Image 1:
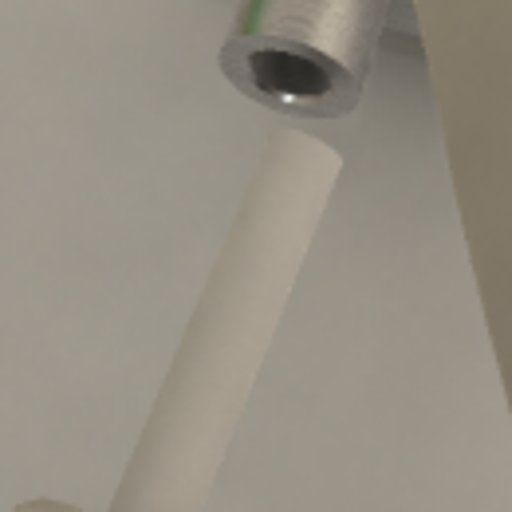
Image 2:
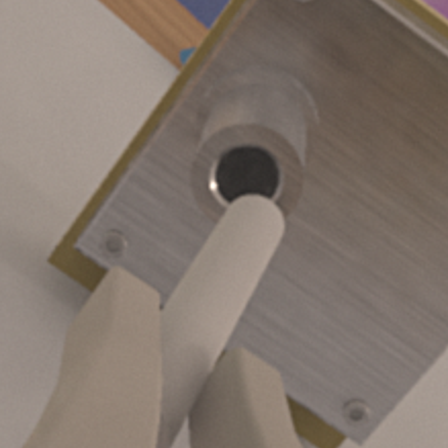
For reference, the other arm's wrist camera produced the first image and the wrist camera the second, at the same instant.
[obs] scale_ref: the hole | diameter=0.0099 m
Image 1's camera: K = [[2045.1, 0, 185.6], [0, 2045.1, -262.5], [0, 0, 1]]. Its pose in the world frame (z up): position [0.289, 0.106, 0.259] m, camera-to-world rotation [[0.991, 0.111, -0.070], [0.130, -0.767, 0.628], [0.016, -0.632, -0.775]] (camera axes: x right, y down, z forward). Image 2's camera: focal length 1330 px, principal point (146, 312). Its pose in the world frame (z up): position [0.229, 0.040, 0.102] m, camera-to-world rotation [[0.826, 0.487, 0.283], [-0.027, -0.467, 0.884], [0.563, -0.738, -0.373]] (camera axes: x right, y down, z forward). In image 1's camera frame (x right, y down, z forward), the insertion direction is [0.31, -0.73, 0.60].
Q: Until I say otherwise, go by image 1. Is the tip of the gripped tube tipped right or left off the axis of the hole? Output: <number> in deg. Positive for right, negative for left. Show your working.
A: Tip at (305, 148)
30 mm back along its center line: (203, 393)
If it were straight, that would be at (228, 389)
The difference has a component of 22.7 px left
At about 9.39 px/mm, that's 22.7 / 9.39 = 2.4 mm
Its tail end leans asin(2.4 / 30) = 5° that way, so its tip points right
Answer: 5
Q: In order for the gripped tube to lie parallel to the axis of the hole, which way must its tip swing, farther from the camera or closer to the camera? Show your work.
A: If it were straight, the gripped tube would be seen about 62° from end-on
It's seen about 71° from end-on
Its tail end leans 71 - 62 = 9° farther from the camera, so its tip points closer to the camera
Answer: Farther
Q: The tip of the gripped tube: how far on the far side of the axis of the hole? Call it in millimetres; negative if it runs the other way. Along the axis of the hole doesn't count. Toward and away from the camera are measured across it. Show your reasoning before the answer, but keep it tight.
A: Image 1: tip at (305, 148), hole at (288, 77)
Image 2: tip at (254, 223), hole at (246, 179)
Let g be the gap along the axis, d the offset away from image 1's camera, and s the offset to the right in image 1
s ≈ 4.4 mm
In image 1 it looks 6.9 mm out along the axis: 0.87 g + 0.49 d - 0.01 s = 6.9
In image 2 it looks 6.2 mm out along the axis: 0.28 g + 0.82 d + 0.49 s = 6.2
Solving: g = 6.4 mm, d = 2.7 mm
Answer: 2.7
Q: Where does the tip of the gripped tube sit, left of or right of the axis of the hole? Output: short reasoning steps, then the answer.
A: Tip at (305, 148), hole at (288, 77)
Gap along the axis ≈ 6.4 mm
Pushed straight in, it lands at (320, 101)
Its miss has a component of 37.9 px right
Scale that way ≈ 8.63 px/mm
Offset = 37.9 / 8.63 = 4.4 mm
Answer: Right
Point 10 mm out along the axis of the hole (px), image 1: (264, 151)
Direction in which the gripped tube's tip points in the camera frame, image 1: [0.40, -0.79, 0.46]
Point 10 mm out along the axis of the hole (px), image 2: (242, 198)
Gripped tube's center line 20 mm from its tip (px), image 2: (222, 277)
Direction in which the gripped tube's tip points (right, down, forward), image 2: [0.28, -0.42, 0.86]
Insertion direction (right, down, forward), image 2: [0.12, -0.37, 0.92]
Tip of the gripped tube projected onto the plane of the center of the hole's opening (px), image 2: (256, 210)
